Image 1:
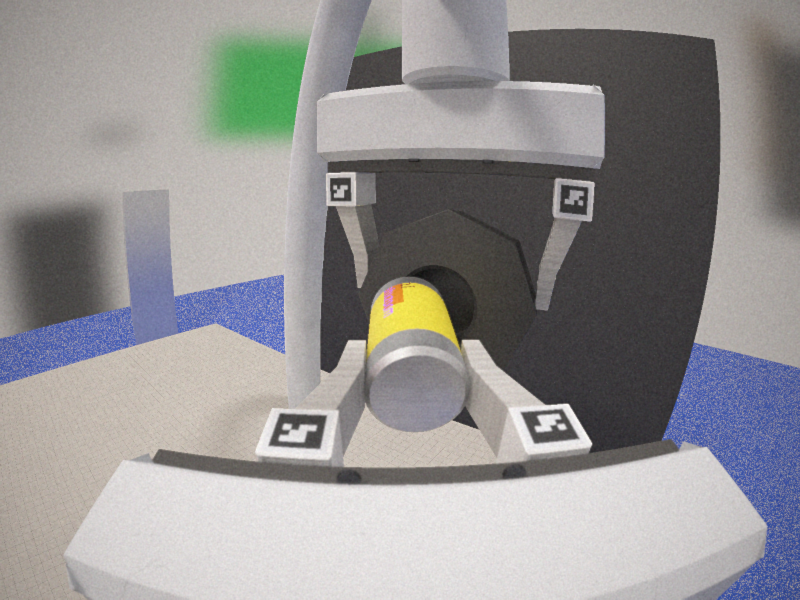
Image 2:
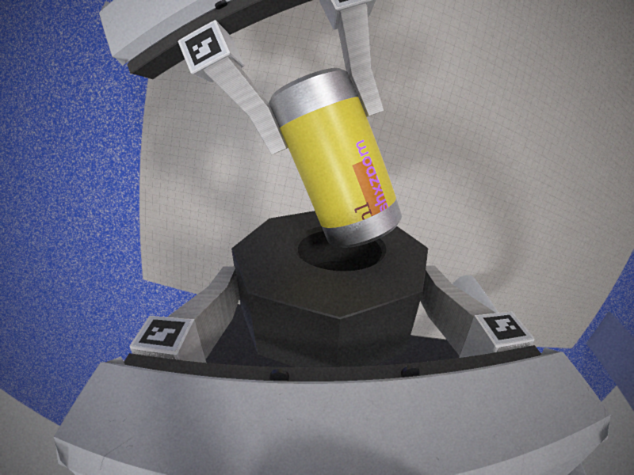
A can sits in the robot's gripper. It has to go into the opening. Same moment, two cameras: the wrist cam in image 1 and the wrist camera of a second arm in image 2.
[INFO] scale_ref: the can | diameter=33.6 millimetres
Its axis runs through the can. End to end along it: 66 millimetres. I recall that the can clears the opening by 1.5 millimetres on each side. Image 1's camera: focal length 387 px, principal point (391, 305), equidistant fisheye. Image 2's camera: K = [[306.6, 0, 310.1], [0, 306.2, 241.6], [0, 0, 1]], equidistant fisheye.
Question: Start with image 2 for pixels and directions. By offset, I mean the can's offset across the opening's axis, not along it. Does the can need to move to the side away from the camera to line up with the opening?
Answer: No

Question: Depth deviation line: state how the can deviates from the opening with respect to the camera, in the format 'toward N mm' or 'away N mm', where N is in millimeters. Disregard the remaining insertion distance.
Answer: away 3 mm

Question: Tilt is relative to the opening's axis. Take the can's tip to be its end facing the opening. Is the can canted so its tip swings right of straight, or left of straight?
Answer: Right

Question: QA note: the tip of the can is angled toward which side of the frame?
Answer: Right

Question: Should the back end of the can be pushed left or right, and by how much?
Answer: Right, 24°

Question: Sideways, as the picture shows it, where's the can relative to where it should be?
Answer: Too far right

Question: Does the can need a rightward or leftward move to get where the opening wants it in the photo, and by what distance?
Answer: Leftward, 11 mm

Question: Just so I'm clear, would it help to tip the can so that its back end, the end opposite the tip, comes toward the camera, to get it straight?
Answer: Yes

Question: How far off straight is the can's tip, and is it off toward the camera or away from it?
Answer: 7°, toward the camera
